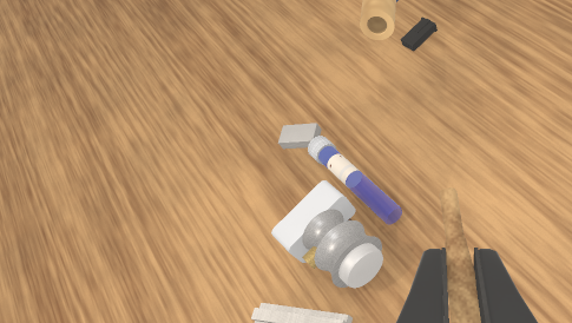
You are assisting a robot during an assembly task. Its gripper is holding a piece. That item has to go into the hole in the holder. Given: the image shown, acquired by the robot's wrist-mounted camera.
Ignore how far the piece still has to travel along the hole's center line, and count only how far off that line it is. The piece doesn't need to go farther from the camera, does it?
No, it doesn't.
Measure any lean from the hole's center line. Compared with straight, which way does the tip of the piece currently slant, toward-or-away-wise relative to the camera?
Toward the camera
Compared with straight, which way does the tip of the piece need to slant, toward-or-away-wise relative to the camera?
Away from the camera
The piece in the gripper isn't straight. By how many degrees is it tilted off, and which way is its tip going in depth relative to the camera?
13.9°, tip toward the camera
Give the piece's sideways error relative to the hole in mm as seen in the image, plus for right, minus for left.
+15.5 mm
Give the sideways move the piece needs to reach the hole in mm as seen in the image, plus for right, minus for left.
-15.5 mm
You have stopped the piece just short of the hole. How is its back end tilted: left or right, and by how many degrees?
Right, 9.0°
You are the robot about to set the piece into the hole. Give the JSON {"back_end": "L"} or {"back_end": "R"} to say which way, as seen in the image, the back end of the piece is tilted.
{"back_end": "R"}
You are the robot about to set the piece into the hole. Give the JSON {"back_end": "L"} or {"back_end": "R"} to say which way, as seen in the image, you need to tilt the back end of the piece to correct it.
{"back_end": "L"}
